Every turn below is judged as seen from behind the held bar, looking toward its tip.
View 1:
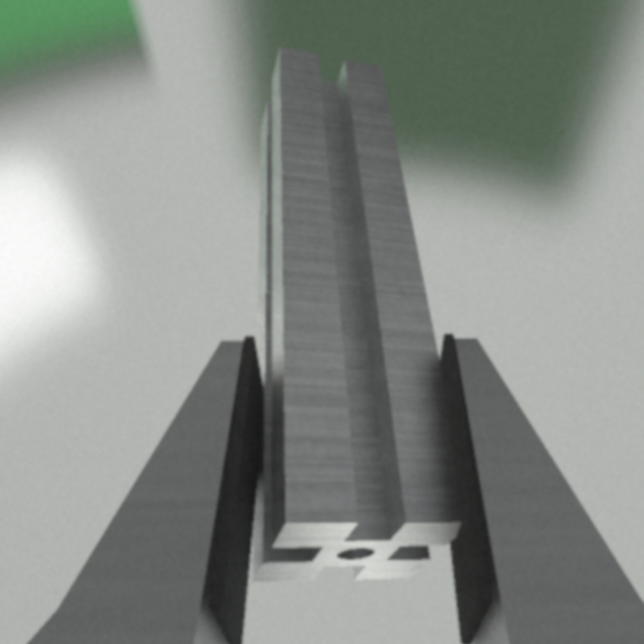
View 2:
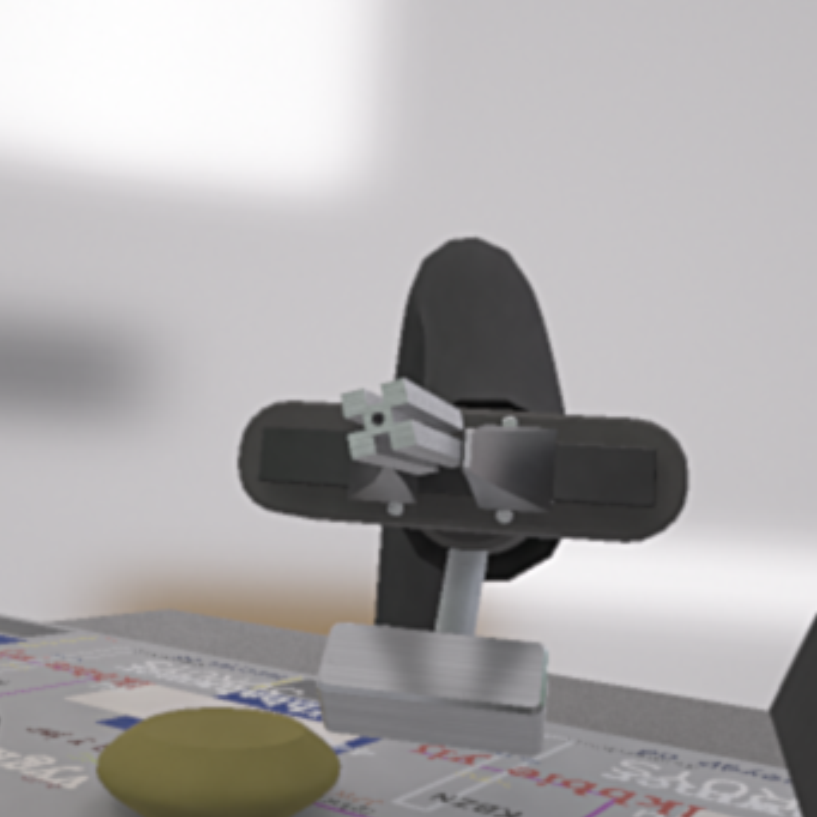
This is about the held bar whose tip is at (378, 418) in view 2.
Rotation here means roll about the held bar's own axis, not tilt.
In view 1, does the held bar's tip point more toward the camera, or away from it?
Away

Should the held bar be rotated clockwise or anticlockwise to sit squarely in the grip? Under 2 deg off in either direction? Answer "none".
Anticlockwise

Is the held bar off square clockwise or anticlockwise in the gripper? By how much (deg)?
Clockwise, 15.6 deg
